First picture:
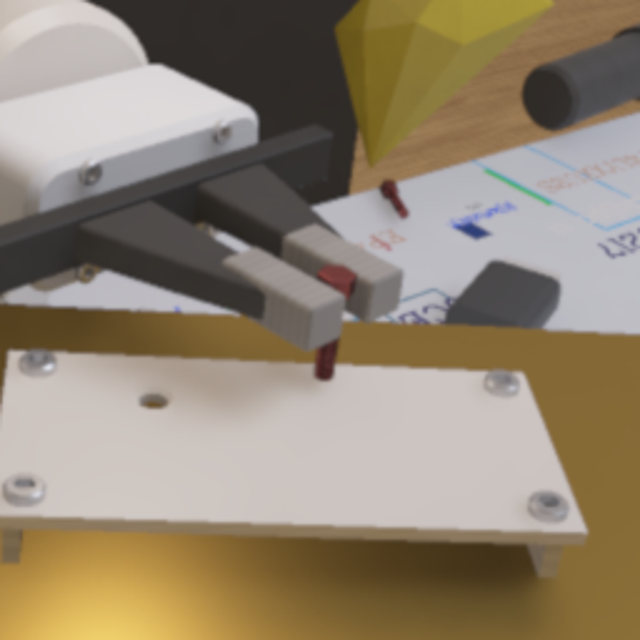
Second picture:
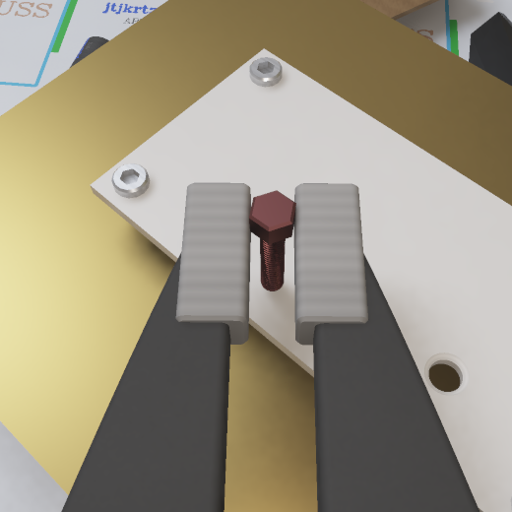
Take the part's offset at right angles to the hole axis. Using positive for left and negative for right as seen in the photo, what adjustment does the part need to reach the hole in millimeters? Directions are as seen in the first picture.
+30.1 mm
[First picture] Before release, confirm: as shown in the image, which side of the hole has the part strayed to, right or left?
Right
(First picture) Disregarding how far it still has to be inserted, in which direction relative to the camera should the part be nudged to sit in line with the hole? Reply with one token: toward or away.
toward
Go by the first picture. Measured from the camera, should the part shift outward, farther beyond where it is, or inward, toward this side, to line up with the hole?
Inward
